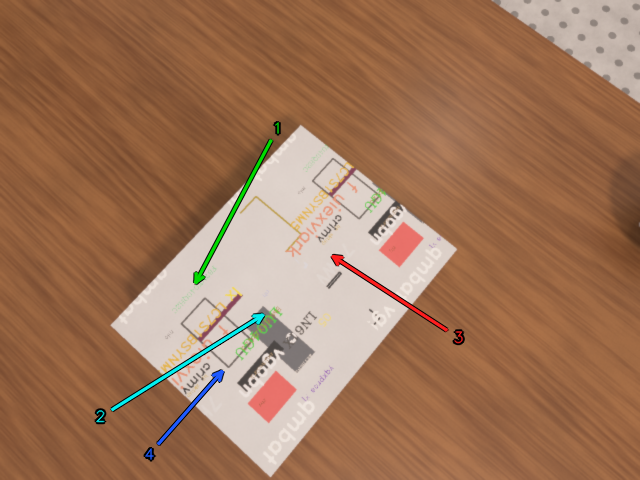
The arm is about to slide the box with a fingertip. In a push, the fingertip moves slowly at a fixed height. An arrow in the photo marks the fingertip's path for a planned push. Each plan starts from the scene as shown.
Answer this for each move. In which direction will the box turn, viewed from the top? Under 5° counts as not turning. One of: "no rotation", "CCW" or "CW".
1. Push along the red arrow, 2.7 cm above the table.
CCW
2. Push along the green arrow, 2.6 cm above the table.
CCW
